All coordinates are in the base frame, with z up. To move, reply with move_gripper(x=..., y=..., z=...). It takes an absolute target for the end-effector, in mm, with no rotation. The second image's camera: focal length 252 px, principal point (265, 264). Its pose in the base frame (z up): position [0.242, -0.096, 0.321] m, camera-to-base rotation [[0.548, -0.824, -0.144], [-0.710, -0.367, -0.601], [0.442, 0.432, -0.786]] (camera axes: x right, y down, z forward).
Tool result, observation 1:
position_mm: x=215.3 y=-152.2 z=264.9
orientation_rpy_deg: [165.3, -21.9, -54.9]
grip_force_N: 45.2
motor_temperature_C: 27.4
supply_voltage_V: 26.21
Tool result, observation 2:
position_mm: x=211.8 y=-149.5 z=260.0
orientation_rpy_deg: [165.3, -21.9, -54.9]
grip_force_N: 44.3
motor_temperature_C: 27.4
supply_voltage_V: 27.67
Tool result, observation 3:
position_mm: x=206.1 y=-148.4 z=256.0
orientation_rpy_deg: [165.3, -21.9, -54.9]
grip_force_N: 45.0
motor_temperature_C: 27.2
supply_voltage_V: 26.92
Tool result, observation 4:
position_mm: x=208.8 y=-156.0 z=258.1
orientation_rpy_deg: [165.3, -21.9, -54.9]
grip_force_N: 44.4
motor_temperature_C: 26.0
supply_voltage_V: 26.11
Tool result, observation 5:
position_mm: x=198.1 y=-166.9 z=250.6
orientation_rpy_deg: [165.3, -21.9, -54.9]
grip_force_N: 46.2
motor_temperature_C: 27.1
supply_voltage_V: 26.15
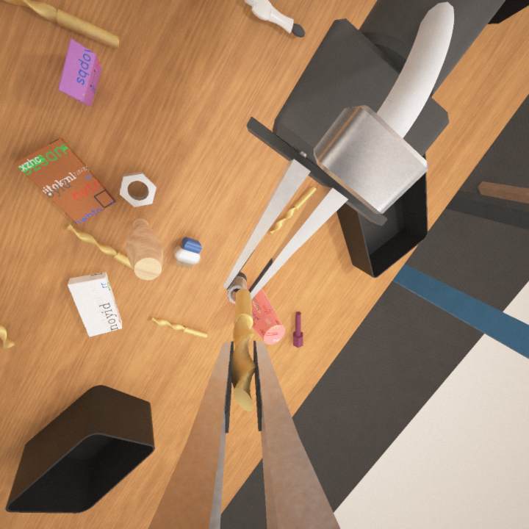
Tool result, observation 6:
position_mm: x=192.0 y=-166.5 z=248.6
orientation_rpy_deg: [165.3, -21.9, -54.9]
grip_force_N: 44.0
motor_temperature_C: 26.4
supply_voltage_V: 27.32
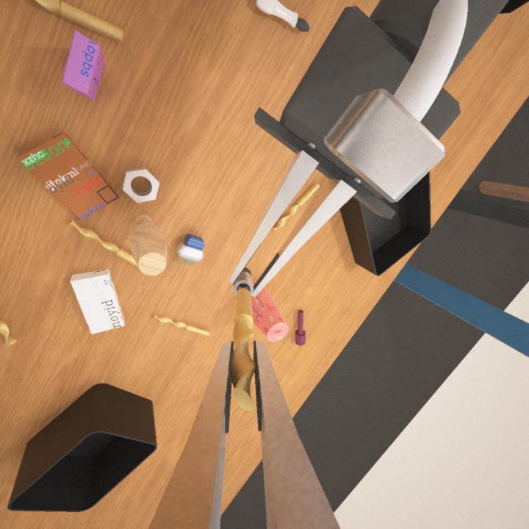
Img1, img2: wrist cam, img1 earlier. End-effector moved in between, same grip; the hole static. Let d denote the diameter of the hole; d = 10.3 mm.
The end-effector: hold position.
move_gripper(x=192.0, y=-166.5, z=248.6)
